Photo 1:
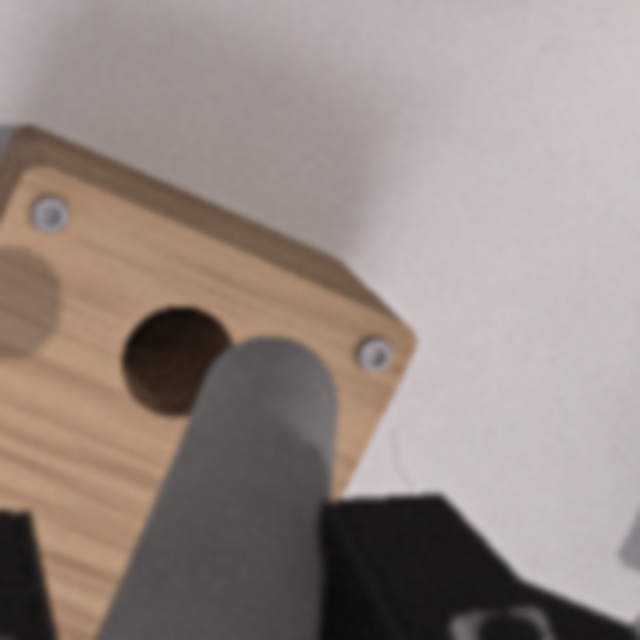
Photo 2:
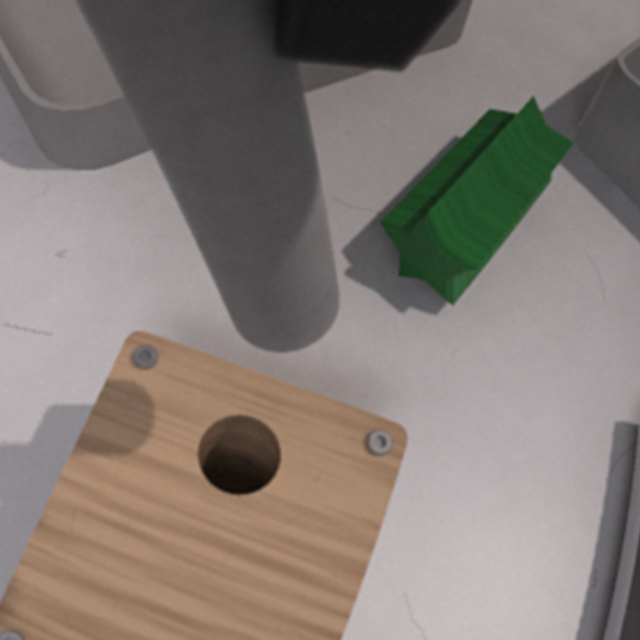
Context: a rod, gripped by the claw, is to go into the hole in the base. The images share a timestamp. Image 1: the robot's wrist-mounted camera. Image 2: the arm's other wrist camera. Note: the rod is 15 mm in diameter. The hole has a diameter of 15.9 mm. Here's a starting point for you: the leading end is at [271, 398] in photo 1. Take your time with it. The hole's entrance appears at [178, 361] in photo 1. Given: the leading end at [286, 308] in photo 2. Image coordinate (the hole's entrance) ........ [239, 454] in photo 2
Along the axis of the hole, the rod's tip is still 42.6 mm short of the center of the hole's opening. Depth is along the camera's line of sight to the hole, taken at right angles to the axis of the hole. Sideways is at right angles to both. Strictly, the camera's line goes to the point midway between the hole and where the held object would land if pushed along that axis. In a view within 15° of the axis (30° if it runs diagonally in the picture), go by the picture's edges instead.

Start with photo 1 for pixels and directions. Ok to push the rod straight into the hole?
No. Swing the rod's back end 11.7° right and 8.4° to the far side, pivoting on its leading end. Move the rod 7.7 mm left and 4.7 mm to the far side. Then guide it straight in.
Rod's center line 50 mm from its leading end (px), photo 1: [228, 568]
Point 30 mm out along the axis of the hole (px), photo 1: [210, 432]
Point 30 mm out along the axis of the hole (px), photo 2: [251, 397]
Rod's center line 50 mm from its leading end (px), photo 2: [187, 11]
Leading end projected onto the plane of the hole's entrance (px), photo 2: [260, 414]
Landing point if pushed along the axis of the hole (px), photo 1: [213, 304]
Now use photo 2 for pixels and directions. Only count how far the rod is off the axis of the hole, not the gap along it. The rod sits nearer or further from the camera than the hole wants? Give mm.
Further, 8.8 mm.
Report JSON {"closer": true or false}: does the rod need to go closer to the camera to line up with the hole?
{"closer": true}
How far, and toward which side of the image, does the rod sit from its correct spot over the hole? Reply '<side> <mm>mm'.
right 2.1mm
